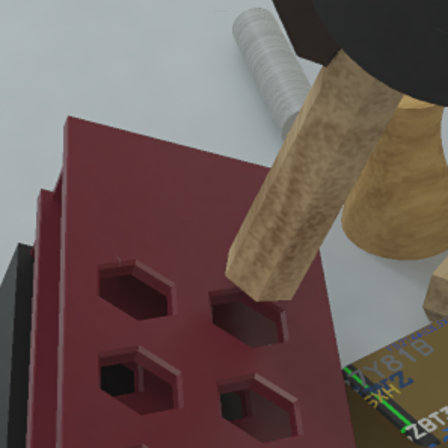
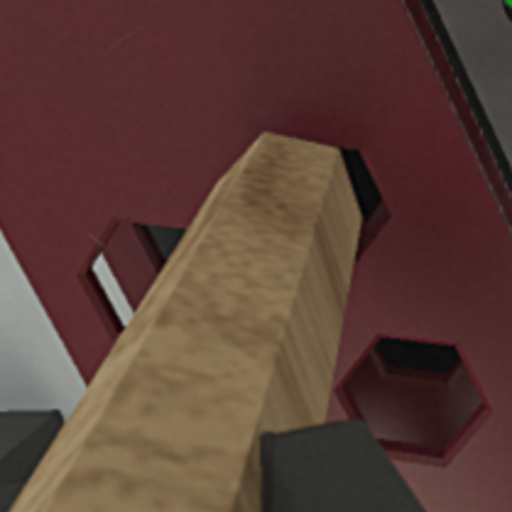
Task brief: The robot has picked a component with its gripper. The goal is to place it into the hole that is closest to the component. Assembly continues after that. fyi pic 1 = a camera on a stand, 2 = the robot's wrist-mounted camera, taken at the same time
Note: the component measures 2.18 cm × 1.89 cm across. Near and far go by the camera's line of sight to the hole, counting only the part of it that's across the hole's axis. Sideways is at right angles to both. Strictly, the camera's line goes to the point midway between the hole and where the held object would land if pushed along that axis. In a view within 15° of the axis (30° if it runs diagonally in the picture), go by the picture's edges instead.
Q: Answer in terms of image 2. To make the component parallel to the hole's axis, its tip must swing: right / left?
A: right
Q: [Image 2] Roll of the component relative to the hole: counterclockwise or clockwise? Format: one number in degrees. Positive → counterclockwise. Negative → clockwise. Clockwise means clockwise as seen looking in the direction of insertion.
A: -9
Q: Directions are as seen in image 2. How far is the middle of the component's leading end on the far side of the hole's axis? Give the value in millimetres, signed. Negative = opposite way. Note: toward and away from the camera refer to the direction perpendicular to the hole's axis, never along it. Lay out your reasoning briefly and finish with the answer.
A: Image 2: tip at [288, 200], hole at [316, 210]
Image 1: tip at [260, 274], hole at [248, 316]
Let g be the gap along the axis, d the offset away from image 2's camera, and s the offset to the right in image 2
s ≈ -4.4 mm
In image 2 it looks 0.7 mm out along the axis: 0.32 g + 0.95 d + 0.04 s = 0.7
In image 1 it looks 11.4 mm out along the axis: 0.81 g - 0.48 d - 0.35 s = 11.4
Solving: g = 10.6 mm, d = -2.6 mm
So: -2.6
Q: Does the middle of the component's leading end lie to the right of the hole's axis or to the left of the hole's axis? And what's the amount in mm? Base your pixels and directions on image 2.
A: left, 4.4 mm
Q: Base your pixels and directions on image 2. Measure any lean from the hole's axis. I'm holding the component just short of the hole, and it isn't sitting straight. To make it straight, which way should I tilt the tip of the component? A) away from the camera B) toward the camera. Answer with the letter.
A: A
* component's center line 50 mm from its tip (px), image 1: [332, 137]
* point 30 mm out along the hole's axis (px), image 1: [288, 232]
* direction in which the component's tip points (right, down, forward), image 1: [-0.31, 0.75, 0.58]
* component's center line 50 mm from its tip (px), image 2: [221, 370]
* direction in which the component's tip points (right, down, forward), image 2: [0.17, -0.33, 0.93]
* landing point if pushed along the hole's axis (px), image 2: [300, 182]
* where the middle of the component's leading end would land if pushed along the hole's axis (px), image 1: [246, 303]
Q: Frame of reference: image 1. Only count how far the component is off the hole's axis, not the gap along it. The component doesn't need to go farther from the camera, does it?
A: No, it doesn't.
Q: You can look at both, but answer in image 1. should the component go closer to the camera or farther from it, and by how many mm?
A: closer to the camera, 4.7 mm
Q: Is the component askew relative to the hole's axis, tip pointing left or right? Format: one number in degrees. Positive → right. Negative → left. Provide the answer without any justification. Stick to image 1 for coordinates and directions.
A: -2
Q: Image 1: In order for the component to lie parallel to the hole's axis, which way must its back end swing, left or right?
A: left
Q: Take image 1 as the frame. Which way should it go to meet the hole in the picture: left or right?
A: Right
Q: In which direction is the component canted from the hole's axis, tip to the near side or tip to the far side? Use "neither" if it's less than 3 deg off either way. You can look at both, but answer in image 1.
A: far side
